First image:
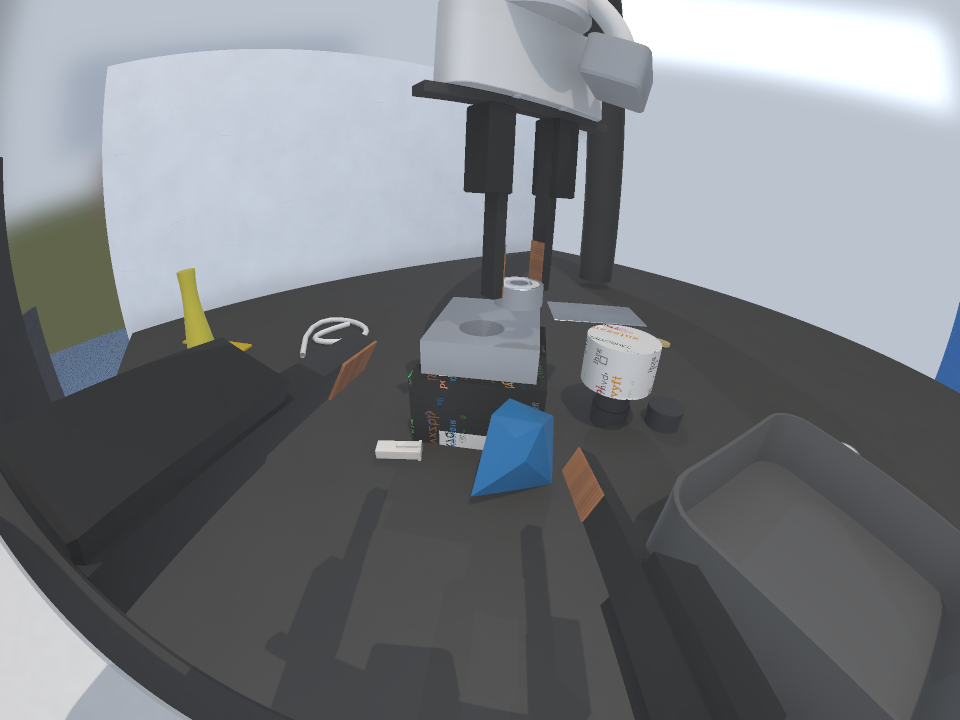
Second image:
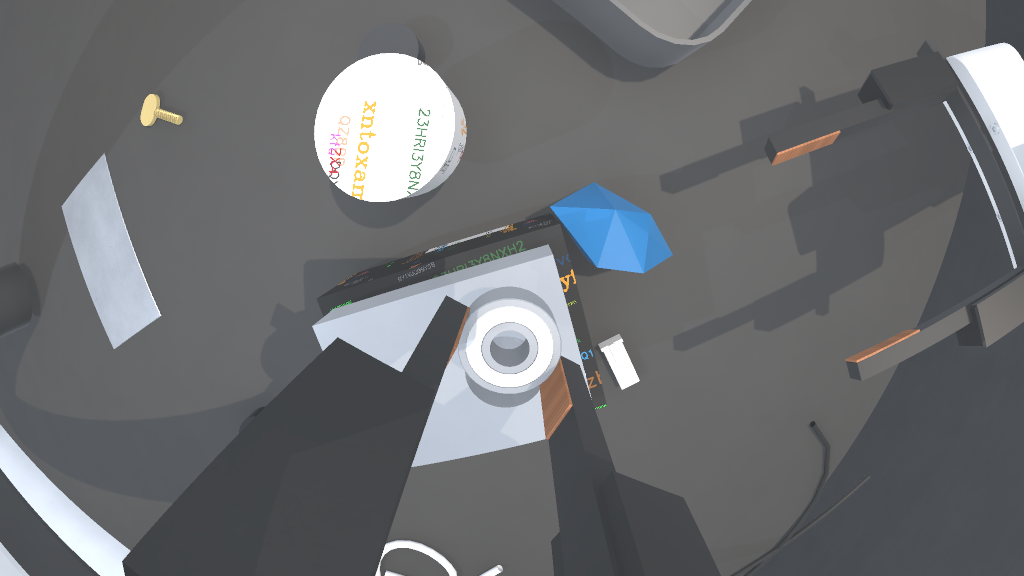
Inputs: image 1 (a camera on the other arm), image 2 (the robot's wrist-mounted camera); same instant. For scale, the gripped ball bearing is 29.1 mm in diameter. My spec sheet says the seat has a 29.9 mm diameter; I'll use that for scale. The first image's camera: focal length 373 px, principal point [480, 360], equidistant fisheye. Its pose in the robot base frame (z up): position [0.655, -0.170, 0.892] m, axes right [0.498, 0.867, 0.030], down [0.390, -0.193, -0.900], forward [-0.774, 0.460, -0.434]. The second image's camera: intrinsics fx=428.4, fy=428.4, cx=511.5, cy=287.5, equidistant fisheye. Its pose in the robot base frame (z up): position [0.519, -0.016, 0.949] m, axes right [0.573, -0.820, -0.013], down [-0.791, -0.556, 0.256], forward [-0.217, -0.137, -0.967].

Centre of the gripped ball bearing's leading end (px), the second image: [509, 332]
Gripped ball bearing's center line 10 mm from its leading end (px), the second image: [509, 345]
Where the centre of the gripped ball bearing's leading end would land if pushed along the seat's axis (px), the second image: [510, 311]
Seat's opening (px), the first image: [481, 327]
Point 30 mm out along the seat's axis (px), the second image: [502, 415]
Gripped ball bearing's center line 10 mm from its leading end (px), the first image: [519, 287]
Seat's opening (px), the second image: [504, 373]
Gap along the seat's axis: 21 mm
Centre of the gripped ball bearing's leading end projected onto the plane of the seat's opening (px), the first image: [515, 335]
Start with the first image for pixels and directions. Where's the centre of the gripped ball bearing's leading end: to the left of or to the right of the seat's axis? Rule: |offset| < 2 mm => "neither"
Right
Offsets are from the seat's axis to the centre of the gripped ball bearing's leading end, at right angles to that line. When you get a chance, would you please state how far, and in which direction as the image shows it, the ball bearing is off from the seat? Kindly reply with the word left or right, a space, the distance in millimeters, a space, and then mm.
right 22 mm
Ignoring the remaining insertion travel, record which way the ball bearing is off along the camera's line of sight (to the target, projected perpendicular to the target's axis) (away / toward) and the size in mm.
Toward, 11 mm
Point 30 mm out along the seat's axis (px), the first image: [483, 283]
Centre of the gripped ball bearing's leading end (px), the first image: [518, 303]
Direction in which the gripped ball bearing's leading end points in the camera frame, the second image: [-0.02, -0.26, 0.97]
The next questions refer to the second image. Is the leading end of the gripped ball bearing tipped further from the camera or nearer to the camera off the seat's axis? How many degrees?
0.0 deg
